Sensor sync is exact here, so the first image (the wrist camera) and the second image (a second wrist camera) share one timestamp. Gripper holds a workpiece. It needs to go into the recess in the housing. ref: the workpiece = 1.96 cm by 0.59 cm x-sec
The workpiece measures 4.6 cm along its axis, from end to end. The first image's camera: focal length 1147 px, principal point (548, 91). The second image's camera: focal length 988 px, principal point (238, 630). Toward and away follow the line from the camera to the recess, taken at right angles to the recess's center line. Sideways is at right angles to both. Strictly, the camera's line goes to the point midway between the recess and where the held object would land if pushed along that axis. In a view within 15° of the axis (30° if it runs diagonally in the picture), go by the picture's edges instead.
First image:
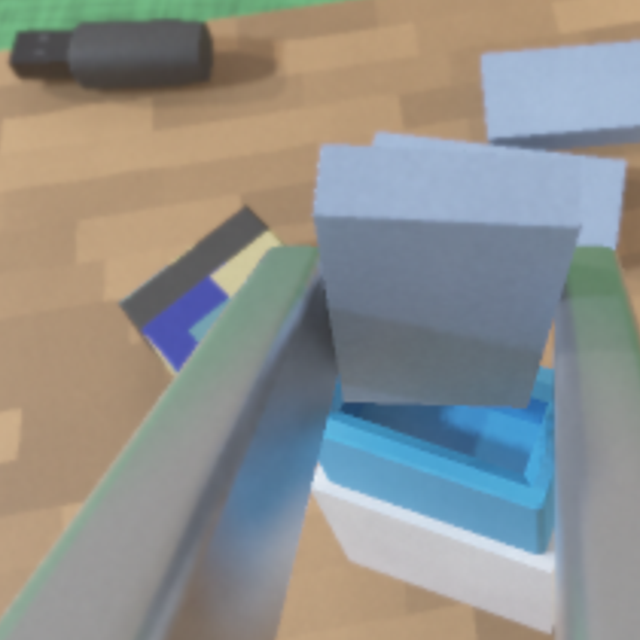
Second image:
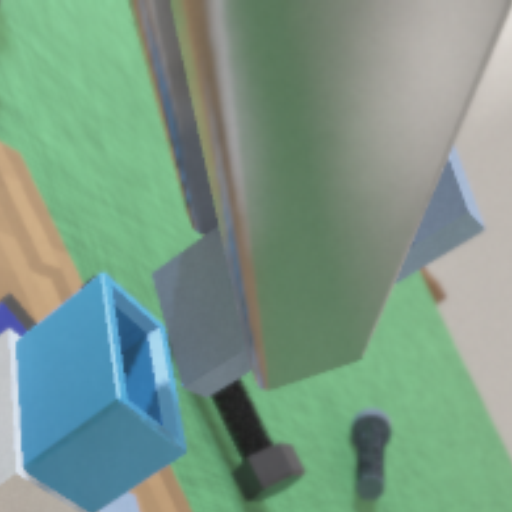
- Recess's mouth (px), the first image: (443, 402)

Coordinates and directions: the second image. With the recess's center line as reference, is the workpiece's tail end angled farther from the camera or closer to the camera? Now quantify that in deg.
7 degrees closer
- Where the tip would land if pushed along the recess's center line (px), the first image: (442, 400)
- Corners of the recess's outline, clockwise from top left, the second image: (119, 296), (154, 328), (171, 427), (133, 396)
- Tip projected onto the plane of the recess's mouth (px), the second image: (145, 360)
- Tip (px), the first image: (437, 378)
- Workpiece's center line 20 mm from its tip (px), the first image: (442, 311)

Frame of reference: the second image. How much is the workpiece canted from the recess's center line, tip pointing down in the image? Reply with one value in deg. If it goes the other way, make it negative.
-2
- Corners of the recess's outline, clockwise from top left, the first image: (368, 339), (548, 397), (523, 470), (337, 407)
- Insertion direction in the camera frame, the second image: [-0.79, 0.43, 0.43]
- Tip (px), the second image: (178, 335)
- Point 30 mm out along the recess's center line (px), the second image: (305, 243)
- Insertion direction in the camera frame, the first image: [0.00, 0.59, 0.81]
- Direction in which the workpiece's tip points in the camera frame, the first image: [-0.10, 0.52, 0.85]
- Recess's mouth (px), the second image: (144, 360)
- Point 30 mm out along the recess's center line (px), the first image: (419, 283)

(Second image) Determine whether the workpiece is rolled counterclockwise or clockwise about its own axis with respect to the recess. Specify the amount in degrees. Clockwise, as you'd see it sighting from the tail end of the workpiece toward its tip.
19 degrees counterclockwise

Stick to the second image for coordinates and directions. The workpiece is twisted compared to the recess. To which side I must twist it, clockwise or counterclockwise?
Clockwise

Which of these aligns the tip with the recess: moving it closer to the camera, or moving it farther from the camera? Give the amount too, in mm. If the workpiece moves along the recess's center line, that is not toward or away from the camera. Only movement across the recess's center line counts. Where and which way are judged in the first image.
0.2 mm closer

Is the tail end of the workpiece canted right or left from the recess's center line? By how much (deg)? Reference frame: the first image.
5 degrees right

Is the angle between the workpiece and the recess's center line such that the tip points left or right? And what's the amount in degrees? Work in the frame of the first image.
5 degrees left
